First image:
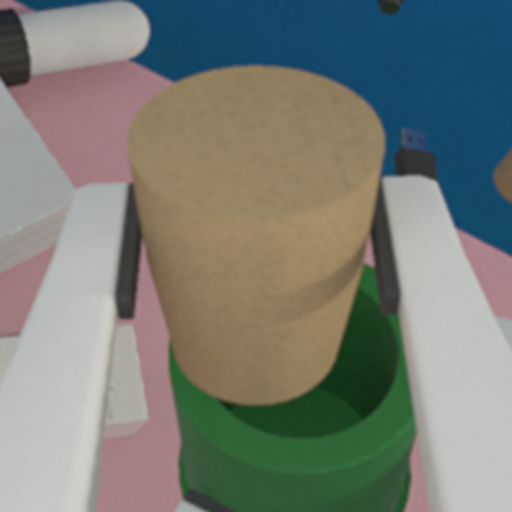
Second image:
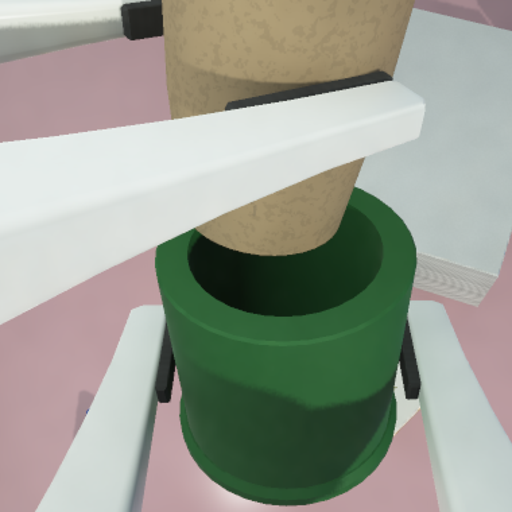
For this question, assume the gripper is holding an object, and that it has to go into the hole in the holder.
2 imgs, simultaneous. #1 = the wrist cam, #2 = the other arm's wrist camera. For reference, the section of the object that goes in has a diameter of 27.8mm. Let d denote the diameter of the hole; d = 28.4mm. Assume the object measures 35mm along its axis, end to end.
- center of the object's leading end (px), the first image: (255, 337)
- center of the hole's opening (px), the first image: (298, 347)
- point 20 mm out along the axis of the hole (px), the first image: (302, 263)
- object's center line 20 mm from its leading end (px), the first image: (255, 233)
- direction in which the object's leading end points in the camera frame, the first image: [0.02, 0.75, 0.66]
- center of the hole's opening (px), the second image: (284, 246)
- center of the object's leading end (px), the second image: (262, 207)
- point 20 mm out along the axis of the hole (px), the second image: (282, 118)
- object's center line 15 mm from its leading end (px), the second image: (274, 109)
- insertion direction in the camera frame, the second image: [0.03, 0.67, 0.74]
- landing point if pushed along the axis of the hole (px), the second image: (263, 224)
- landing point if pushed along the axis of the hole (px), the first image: (255, 349)
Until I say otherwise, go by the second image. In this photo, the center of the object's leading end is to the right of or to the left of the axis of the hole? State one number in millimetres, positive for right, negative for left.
-3
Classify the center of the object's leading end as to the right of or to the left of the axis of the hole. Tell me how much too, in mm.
3 mm left
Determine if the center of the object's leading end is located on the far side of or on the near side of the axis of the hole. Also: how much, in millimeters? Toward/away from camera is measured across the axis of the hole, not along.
5 mm to the far side
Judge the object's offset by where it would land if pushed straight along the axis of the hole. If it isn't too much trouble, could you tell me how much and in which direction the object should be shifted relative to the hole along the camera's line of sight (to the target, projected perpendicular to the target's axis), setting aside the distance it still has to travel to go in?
5 mm toward the camera
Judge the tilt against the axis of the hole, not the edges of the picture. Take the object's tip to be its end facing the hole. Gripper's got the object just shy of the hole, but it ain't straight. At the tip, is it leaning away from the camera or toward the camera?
Toward
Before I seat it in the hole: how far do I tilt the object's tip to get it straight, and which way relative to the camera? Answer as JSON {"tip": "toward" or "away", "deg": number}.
{"tip": "away", "deg": 3}
